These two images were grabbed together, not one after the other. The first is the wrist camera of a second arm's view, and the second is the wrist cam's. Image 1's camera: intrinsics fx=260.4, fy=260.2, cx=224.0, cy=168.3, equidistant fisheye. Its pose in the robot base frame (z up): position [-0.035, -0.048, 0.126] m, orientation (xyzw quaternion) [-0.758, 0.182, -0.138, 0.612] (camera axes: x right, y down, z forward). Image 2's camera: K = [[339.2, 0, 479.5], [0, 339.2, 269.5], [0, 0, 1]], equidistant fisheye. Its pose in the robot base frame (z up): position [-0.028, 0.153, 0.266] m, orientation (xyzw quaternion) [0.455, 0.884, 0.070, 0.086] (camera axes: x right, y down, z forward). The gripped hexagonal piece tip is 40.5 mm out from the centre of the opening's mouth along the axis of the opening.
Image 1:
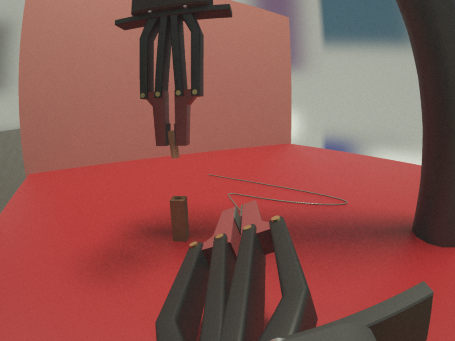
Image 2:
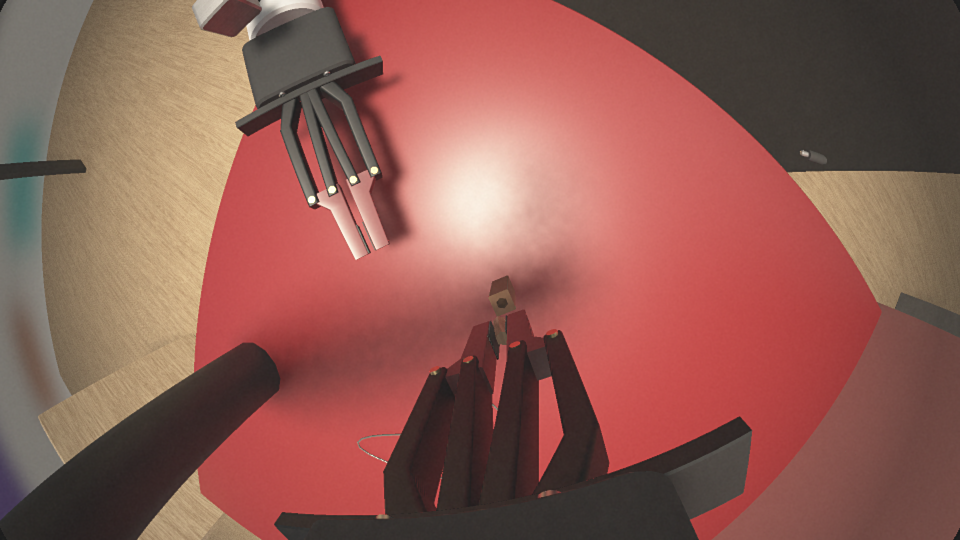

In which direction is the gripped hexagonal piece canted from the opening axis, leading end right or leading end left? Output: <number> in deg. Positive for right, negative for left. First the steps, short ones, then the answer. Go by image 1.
Leading end at [175, 158]
20 mm back along its center line: [172, 137]
If it were straight, that would be at [174, 137]
The difference has a component of 2.4 px left
At about 1.06 px/mm, that's 2.4 / 1.06 = 2.3 mm
Its back end leans asin(2.3 / 20) = 7° that way, so its leading end points right
Final answer: 7
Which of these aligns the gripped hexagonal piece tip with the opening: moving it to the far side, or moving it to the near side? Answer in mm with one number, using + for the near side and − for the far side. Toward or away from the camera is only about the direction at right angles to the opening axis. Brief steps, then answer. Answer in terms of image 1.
Image 1: leading end at [175, 158], opening at [178, 198]
Image 2: leading end at [499, 322], opening at [502, 303]
Let g be the gap along the axis, d the offset away from image 1's camera, and s the offset to the right in image 1
s ≈ -0.3 mm
In image 1 it looks 38.1 mm out along the axis: 0.95 g + 0.32 d = 38.1
In image 2 it looks -0.4 mm across the axis (right is positive): 0.69 d - 0.73 s = -0.4
Solving: g = 40.4 mm, d = -0.9 mm
Final answer: -0.9
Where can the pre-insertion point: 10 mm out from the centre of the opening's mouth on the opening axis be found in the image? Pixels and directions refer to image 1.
[177, 188]
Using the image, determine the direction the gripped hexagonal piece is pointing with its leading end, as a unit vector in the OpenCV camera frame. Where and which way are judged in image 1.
[0.13, 0.97, 0.21]
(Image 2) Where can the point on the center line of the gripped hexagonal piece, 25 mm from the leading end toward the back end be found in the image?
[503, 337]
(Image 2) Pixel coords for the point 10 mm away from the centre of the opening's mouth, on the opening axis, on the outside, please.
[501, 307]
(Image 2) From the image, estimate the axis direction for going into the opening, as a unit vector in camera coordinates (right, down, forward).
[0.09, -0.20, 0.98]
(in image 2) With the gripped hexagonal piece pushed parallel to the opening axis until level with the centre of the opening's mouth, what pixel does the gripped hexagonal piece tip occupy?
[501, 301]
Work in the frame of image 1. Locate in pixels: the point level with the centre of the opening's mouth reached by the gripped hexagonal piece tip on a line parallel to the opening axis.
[178, 198]
